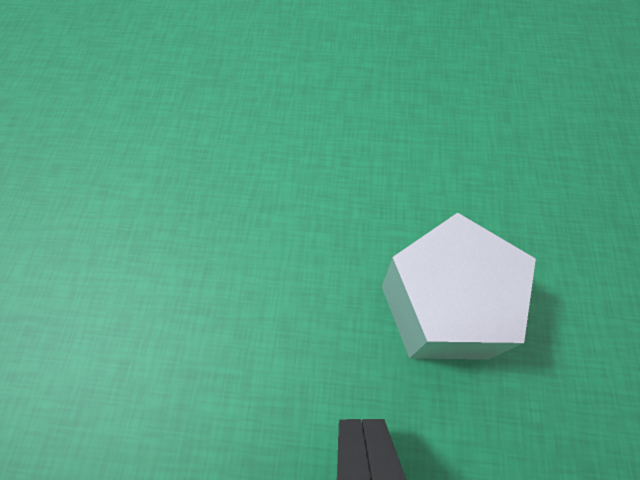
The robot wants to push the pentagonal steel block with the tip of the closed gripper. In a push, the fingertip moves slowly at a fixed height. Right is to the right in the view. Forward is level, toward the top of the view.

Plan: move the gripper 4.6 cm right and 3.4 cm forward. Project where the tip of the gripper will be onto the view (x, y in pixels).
[503, 316]

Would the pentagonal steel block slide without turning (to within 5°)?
No
